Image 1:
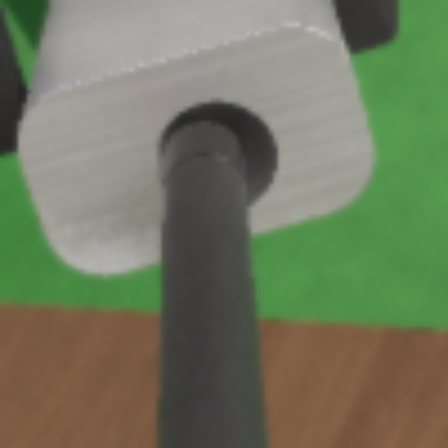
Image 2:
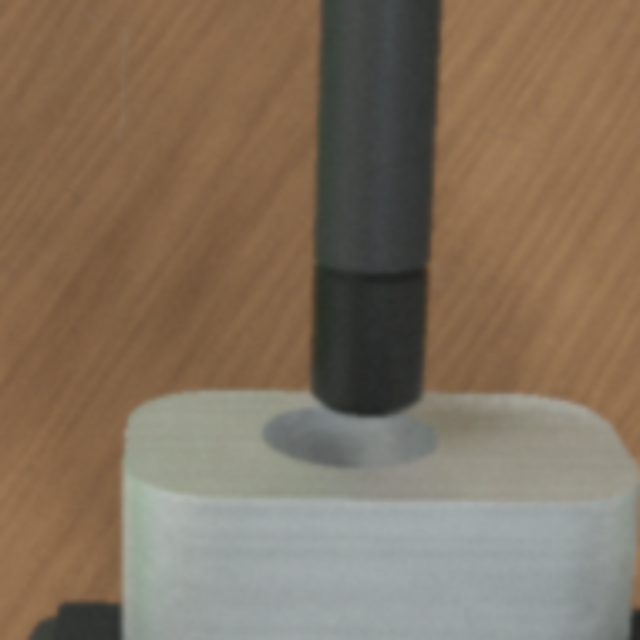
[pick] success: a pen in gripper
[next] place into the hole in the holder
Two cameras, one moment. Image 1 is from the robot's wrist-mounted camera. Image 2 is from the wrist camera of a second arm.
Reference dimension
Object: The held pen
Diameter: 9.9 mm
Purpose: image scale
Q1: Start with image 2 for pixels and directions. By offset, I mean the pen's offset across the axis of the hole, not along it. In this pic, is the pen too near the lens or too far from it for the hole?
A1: Too near

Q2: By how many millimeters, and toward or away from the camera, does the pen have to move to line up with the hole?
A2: 2 mm away from the camera.

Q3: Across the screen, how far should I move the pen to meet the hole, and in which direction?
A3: 1 mm to the left
